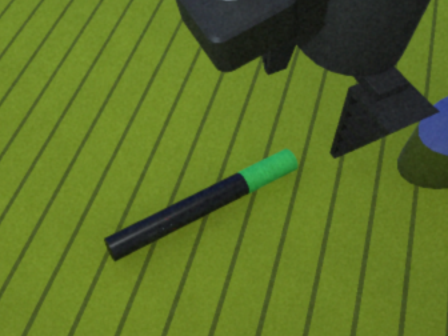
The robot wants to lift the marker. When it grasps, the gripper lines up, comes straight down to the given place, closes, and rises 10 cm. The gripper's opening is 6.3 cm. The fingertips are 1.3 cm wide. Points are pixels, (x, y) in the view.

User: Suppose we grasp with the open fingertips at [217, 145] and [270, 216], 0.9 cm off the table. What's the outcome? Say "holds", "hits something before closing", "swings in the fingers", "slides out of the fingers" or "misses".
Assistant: holds
